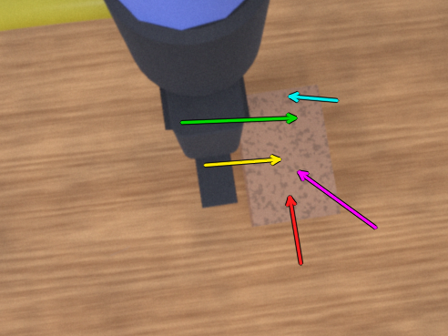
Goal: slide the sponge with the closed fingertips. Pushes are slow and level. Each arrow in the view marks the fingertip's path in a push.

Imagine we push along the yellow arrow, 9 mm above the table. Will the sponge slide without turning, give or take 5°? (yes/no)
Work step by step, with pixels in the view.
The push goes from [205, 165] to [279, 159].
In the view, it goes mostly right.
The center of mass is at [283, 157].
The push's line passes through the center of mass.
Pushing right, through the center of mass, slides it with almost no turn.
Answer: yes
